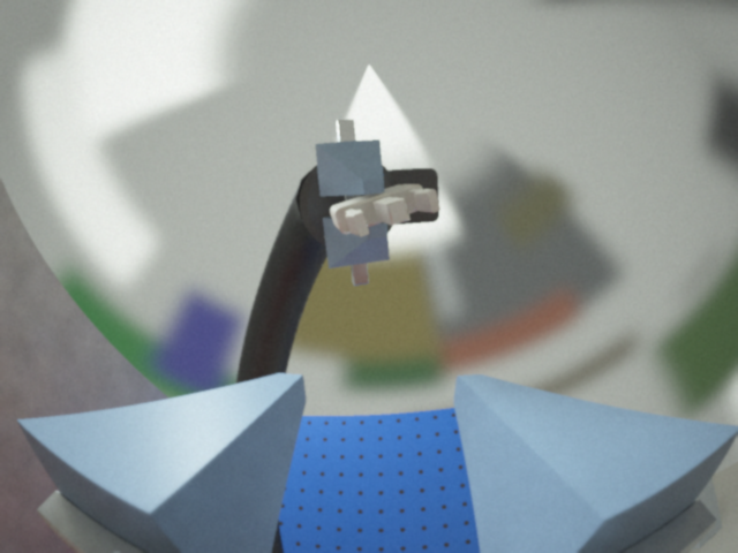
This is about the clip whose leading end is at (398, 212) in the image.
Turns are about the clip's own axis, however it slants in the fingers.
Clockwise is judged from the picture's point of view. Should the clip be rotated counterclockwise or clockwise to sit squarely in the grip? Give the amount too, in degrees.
12° clockwise
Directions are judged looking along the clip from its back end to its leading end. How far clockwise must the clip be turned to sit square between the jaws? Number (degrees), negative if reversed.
-12
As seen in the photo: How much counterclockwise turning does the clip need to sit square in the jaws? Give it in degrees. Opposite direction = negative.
-12
